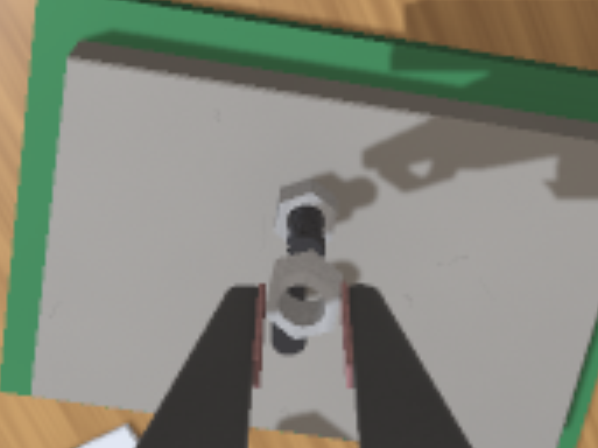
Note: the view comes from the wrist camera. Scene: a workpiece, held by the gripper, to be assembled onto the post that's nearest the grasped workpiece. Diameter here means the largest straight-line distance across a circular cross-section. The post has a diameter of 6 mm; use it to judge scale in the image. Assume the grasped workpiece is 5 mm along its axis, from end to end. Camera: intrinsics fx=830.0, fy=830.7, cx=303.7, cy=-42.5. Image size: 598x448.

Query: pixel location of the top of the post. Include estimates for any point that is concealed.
(306, 253)
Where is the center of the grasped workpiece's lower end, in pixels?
(306, 281)
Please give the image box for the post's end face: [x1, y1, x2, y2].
[287, 236, 324, 269]
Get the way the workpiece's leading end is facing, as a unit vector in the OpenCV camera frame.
[0.12, -0.26, 0.96]
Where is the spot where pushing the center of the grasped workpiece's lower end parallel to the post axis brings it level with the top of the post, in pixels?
(305, 235)
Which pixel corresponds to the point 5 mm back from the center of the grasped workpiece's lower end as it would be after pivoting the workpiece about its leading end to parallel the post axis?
(306, 305)
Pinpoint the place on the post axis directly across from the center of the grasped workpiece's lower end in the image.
(306, 301)
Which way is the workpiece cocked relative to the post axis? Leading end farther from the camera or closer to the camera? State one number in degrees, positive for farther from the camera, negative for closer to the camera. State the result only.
-1
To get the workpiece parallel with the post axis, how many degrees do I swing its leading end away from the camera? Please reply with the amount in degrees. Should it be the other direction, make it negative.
1
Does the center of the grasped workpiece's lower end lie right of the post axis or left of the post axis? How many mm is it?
0.0 mm
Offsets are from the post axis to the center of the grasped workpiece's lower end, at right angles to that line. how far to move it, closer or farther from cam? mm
farther, 3.1 mm
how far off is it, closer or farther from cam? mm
closer, 3.1 mm
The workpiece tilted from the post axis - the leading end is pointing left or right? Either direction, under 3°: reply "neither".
right
